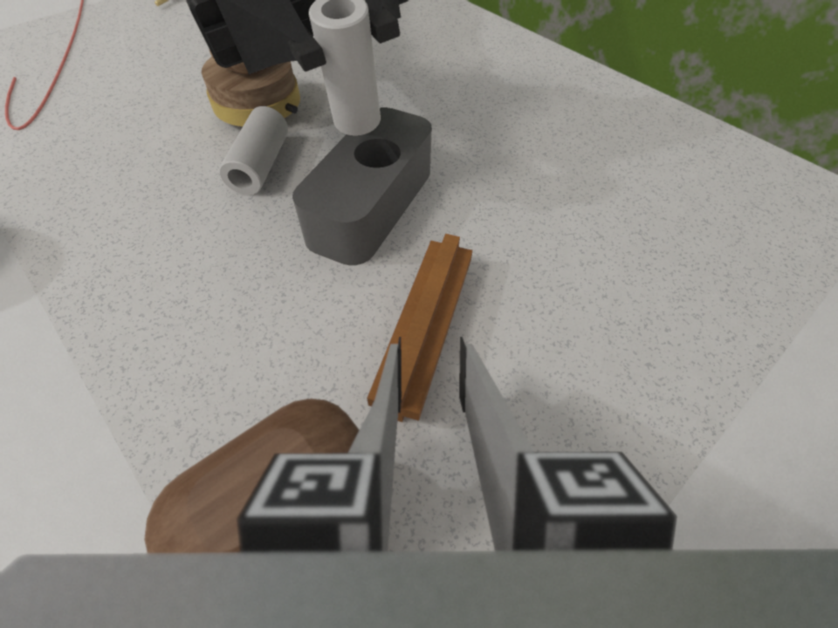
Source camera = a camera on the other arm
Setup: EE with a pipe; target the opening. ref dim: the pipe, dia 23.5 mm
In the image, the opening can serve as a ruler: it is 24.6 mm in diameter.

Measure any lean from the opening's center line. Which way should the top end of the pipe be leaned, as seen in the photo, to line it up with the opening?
Right
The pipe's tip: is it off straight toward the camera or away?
Away, by 8°.
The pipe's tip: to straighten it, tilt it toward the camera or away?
Toward, by 8°.
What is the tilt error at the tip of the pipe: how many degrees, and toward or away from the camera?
8° away from the camera
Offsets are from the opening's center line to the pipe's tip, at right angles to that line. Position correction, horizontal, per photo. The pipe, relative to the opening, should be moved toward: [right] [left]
Right
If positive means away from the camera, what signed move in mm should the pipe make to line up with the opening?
-5.3 mm
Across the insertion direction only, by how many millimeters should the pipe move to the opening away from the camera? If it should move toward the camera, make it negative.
-5.3 mm
